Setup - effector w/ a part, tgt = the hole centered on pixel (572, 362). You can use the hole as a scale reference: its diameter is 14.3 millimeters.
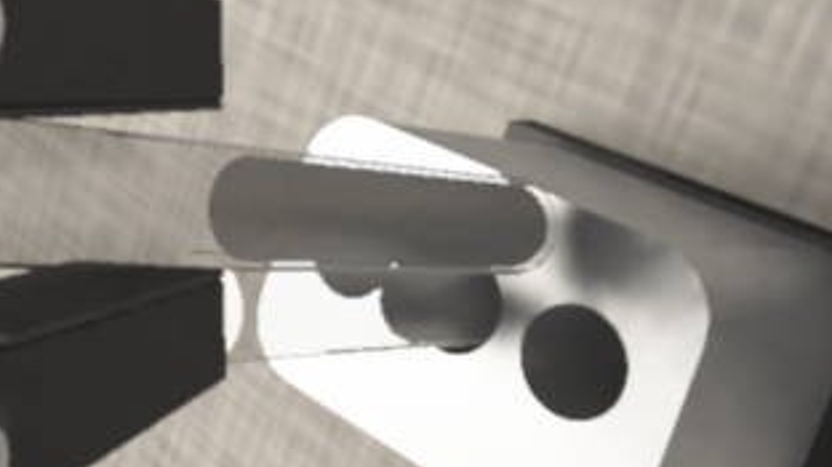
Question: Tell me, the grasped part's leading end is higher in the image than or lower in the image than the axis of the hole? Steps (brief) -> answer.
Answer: Tip at (517, 225), hole at (572, 362)
Gap along the axis ≈ 6.4 mm
Pushed straight in, it lands at (543, 226)
Its miss has a component of 135.9 px toward the top of the picture
Scale that way ≈ 8.22 px/mm
Offset = 135.9 / 8.22 = 16.5 mm
So: higher

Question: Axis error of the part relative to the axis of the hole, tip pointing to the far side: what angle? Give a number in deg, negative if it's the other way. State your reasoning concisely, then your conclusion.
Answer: If it were straight, the part would be seen about 29° from end-on
It's seen about 30° from end-on
Its rear end leans 30 - 29 = 1° to the far side, so its tip points to the near side
So: -1

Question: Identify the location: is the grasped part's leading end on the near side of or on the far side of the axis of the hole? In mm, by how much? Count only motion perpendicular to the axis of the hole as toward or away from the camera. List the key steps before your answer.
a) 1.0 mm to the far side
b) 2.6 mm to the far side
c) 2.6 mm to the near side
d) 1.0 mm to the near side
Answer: Tip at (517, 225), hole at (572, 362)
Gap along the axis ≈ 6.4 mm
Pushed straight in, it lands at (543, 226)
Its miss has a component of 19.6 px to the far side
Scale that way ≈ 7.5 px/mm
Offset = 19.6 / 7.5 = 2.6 mm
So: b
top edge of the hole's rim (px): (568, 302)
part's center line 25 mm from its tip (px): (398, 217)
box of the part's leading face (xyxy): [478, 181, 557, 269]
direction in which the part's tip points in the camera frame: [0.71, 0.10, 0.70]
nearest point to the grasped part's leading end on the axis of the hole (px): (546, 364)
